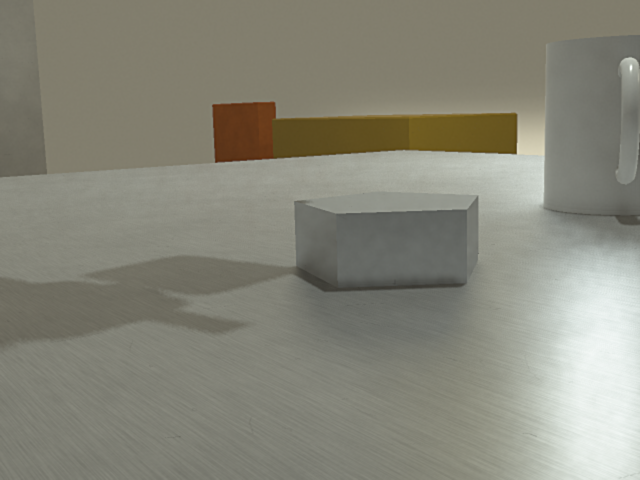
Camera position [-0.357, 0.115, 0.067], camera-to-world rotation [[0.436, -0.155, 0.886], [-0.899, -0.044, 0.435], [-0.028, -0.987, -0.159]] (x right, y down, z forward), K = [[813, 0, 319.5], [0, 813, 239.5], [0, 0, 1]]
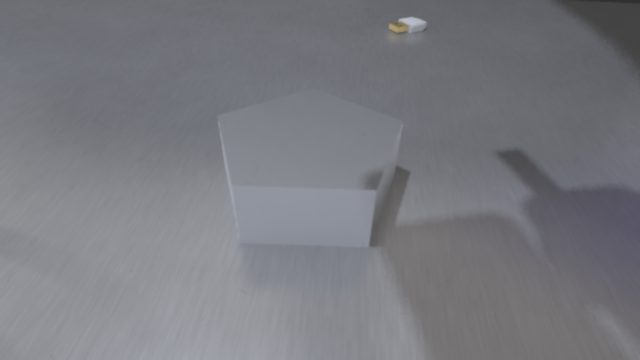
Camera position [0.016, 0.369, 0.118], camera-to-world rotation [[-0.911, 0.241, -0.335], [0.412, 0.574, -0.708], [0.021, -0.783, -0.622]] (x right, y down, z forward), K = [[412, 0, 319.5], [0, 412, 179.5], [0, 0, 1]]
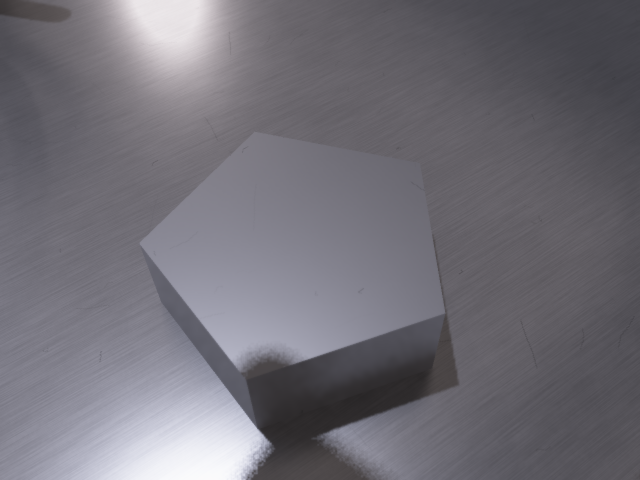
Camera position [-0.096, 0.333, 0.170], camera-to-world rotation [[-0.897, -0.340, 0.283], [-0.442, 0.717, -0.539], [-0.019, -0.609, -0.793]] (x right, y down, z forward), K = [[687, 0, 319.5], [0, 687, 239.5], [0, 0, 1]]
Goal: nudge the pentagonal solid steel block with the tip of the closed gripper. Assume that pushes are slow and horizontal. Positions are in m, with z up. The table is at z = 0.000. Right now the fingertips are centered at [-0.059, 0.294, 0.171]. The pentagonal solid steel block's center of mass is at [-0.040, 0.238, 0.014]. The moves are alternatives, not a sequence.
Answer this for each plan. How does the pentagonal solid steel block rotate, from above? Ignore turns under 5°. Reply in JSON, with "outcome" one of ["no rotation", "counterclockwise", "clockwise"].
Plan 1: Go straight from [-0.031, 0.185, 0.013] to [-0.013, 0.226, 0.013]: {"outcome": "counterclockwise"}
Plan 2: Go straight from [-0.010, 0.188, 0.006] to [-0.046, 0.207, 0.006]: {"outcome": "clockwise"}
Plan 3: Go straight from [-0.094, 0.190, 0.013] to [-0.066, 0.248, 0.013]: {"outcome": "clockwise"}
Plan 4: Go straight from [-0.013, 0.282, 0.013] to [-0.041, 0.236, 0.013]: {"outcome": "no rotation"}
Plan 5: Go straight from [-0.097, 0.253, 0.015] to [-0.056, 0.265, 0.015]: {"outcome": "clockwise"}
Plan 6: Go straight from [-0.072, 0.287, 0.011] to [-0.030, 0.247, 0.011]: {"outcome": "clockwise"}
